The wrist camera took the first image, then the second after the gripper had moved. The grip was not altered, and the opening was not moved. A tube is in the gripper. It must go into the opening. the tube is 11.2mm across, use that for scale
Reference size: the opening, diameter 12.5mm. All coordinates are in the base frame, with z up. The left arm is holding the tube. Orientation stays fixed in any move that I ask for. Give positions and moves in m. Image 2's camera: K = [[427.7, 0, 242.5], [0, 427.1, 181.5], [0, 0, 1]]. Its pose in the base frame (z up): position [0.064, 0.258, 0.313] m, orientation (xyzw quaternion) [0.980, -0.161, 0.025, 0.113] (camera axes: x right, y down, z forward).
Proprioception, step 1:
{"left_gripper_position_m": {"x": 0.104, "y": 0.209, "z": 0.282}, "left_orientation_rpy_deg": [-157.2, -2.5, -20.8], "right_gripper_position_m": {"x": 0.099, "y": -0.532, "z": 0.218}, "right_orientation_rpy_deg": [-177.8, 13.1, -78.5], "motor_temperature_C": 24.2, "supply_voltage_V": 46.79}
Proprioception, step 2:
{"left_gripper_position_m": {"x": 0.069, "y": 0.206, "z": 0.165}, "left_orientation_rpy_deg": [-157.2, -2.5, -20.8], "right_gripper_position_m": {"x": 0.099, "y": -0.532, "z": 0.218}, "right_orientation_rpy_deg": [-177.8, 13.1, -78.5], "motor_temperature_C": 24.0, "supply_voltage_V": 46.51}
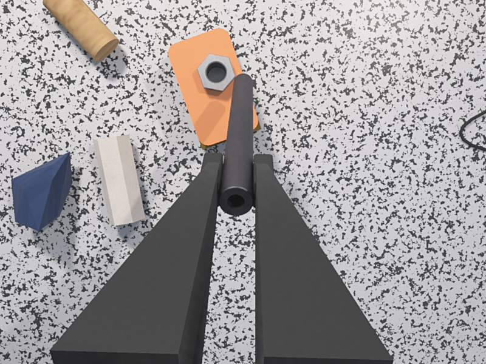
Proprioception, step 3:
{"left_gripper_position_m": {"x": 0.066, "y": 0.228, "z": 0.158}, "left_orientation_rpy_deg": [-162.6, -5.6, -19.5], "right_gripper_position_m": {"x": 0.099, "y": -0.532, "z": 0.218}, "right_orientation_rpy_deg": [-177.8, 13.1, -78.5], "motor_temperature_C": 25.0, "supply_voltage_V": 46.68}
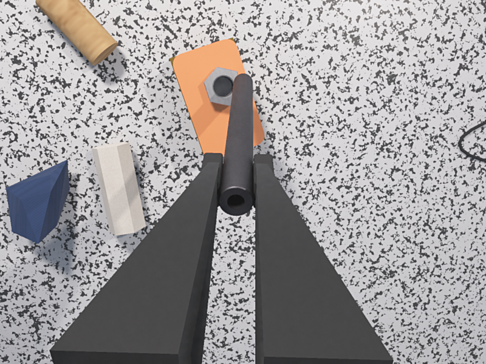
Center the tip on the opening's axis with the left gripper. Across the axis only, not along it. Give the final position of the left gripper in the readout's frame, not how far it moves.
{"x": 0.055, "y": 0.229, "z": 0.158}

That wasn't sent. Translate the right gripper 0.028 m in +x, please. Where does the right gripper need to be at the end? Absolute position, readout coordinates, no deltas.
{"x": 0.127, "y": -0.532, "z": 0.218}

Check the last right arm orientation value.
[-177.8, 13.1, -78.5]

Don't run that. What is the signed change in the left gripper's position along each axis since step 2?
{"x": -0.003, "y": 0.022, "z": -0.007}
